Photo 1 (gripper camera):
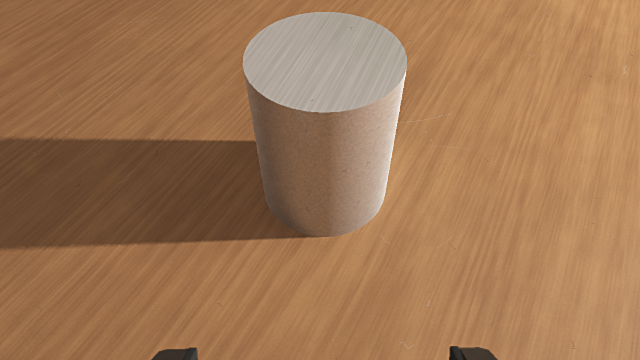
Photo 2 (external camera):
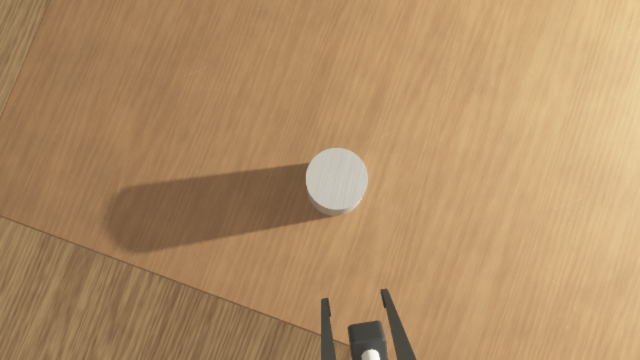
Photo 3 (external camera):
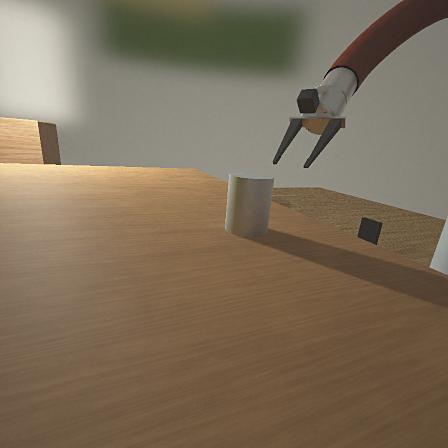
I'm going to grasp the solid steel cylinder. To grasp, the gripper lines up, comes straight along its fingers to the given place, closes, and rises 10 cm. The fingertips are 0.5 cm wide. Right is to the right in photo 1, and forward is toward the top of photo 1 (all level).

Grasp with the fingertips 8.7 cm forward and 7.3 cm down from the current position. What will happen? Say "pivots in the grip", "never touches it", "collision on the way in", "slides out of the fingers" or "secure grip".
slides out of the fingers
